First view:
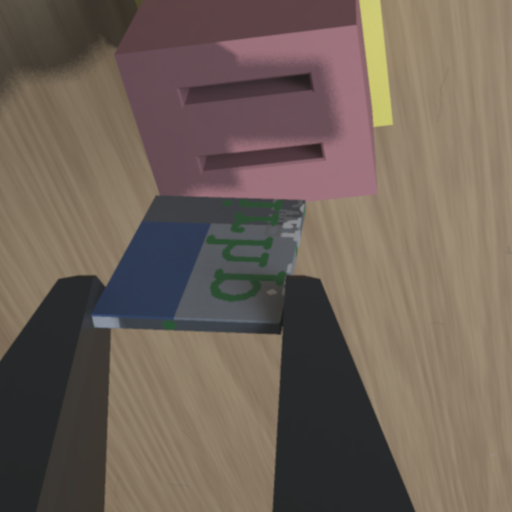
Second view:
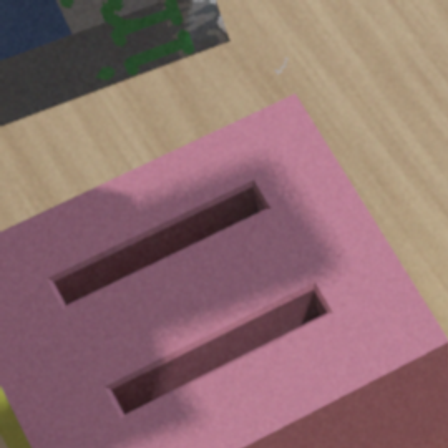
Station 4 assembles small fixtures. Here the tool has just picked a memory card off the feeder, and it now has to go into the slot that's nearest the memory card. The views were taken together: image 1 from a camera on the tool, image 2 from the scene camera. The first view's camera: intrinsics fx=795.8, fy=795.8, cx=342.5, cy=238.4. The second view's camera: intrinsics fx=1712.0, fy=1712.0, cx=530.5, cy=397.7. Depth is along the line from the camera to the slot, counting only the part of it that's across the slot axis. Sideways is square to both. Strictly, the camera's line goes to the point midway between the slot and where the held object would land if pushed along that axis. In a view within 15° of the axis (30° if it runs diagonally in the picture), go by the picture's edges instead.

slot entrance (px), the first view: [245, 90]
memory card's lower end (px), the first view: [230, 202]
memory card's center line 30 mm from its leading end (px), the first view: [189, 315]
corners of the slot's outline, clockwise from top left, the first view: [179, 90], [309, 74], [311, 91], [183, 106]
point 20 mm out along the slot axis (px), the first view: [234, 143]
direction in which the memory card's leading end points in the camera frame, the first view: [0.06, -0.52, 0.85]
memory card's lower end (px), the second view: [110, 78]
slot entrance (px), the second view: [160, 243]
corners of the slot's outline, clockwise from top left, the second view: [52, 279], [252, 184], [265, 207], [65, 304]
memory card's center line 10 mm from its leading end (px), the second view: [78, 9]
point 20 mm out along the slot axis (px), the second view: [126, 152]
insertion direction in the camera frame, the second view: [-0.02, 0.39, 0.92]
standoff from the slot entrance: 35.4 mm
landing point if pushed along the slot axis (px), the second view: [172, 252]
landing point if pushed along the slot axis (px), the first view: [251, 98]
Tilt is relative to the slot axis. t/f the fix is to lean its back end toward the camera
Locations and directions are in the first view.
false
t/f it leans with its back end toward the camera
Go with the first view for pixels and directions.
true
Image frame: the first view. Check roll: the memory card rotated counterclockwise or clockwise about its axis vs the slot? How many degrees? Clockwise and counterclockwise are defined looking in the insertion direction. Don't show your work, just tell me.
clockwise, 7°
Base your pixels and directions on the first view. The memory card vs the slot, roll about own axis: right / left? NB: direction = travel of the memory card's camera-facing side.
right
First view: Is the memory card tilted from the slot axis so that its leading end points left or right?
right
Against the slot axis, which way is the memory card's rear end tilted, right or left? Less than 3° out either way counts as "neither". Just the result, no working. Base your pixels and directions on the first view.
left
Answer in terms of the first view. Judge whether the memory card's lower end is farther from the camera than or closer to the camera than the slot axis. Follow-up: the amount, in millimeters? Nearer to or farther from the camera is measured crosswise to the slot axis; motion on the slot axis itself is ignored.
farther, 1.4 mm
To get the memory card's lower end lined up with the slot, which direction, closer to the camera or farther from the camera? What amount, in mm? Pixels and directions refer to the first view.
closer, 1.4 mm
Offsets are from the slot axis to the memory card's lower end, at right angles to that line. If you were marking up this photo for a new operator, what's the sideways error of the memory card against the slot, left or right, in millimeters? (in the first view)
Right, 1.4 mm
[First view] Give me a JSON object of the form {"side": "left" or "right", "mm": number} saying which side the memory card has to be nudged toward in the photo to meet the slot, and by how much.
{"side": "left", "mm": 1.4}
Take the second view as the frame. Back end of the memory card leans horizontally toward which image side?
Left
